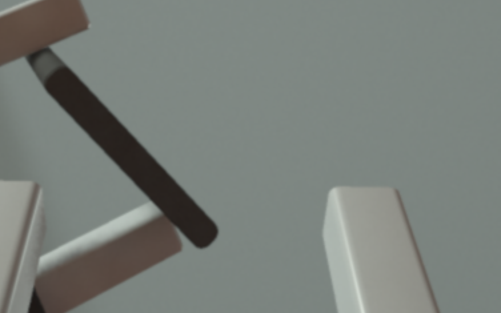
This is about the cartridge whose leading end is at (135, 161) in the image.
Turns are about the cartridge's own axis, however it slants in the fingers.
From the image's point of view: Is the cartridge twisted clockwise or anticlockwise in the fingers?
Anticlockwise
